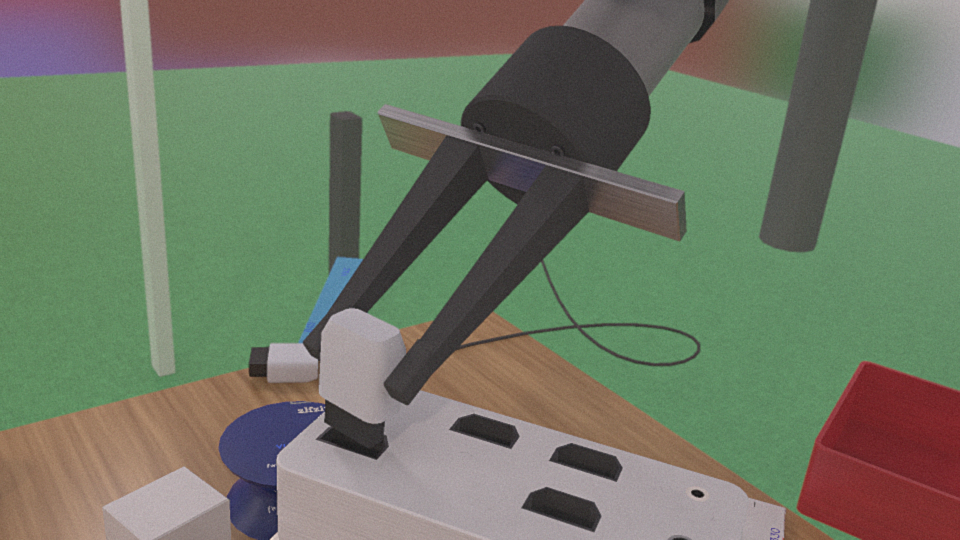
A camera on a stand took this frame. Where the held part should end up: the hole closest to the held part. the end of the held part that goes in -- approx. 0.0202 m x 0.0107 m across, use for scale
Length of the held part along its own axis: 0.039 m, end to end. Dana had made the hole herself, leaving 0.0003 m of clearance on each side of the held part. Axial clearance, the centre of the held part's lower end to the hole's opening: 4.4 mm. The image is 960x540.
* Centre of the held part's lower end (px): (357, 429)
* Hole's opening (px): (356, 439)
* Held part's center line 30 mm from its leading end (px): (362, 350)
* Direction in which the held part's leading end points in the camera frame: [-0.12, 0.90, 0.41]
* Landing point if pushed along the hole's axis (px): (357, 440)
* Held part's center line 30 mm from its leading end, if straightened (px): (359, 349)
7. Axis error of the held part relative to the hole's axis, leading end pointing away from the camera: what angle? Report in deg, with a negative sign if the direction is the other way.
1
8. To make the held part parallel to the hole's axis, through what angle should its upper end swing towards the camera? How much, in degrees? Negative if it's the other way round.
-1
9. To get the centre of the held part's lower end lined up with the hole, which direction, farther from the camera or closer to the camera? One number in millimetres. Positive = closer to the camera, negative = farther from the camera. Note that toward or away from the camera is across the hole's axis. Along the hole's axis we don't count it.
-1
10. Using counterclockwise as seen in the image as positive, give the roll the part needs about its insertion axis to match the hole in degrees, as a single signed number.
13
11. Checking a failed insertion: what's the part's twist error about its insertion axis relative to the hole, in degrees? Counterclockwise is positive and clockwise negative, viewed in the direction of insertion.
-13°
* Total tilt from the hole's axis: 2°
